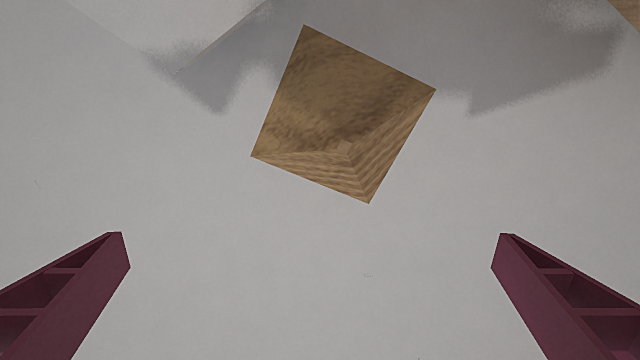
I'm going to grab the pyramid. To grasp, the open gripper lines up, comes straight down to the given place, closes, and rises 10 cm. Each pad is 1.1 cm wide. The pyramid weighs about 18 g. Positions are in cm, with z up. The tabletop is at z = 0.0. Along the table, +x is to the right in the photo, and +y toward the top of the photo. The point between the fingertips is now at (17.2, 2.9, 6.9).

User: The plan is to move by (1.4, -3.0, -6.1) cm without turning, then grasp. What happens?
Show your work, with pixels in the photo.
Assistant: Open fingertips: (237, 220) and (451, 221)
Their height above the table: 0.8 cm
Way in: clear.
Between the pads: nothing. They close 0.7 cm short of it.
Answer: The fingers miss it, and close on air.
